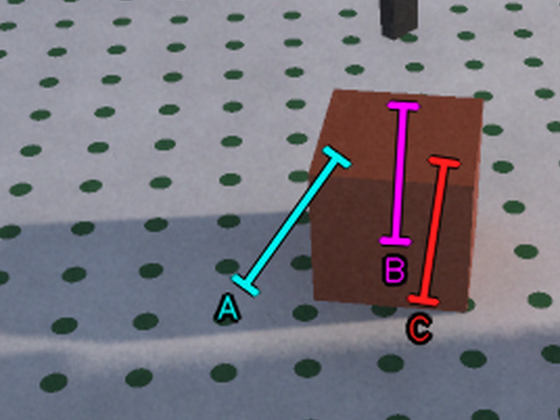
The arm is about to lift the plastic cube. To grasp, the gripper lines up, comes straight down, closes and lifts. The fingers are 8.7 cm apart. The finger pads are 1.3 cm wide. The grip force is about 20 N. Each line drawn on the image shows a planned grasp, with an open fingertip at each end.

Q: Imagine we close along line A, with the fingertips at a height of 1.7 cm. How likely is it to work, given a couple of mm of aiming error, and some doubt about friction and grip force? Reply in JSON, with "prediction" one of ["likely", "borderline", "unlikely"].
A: {"prediction": "unlikely"}
